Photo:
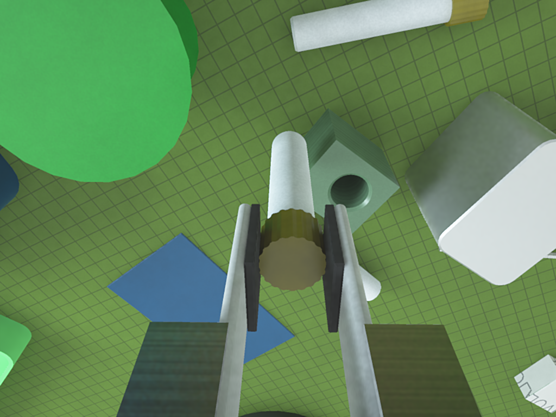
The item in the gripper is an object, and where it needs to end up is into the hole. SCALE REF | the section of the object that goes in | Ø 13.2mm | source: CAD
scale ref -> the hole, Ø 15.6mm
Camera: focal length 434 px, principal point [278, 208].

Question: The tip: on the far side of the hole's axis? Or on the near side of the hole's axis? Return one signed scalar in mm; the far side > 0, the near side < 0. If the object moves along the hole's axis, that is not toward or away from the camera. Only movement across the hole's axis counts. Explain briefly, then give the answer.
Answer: Tip at [289, 146], hole at [349, 193]
Gap along the axis ≈ 0.2 mm
Pushed straight in, it lands at [289, 146]
Its miss has a component of 55.9 px to the near side
Scale that way ≈ 2.27 px/mm
Offset = 55.9 / 2.27 = 24.6 mm
So: -24.6
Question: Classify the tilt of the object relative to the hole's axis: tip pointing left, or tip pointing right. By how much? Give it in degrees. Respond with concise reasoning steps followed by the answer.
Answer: Tip at [289, 146]
50 mm back along its center line: [291, 215]
If it were straight, that would be at [290, 216]
The difference has a component of 0.5 px right
At about 3.51 px/mm, that's 0.5 / 3.51 = 0.1 mm
Its rear end leans asin(0.1 / 50) = 0° that way
So: 0°
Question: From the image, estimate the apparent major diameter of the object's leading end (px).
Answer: 31
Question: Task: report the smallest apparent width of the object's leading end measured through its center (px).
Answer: 29
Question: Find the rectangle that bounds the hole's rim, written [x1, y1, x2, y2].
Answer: [330, 176, 369, 209]
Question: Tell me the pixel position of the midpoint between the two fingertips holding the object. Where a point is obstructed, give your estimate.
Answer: [291, 236]
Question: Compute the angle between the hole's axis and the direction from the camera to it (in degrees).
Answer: 30
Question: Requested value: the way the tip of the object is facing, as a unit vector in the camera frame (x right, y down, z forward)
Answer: [0.01, -0.51, 0.86]
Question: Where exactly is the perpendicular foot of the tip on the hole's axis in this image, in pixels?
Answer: [350, 193]
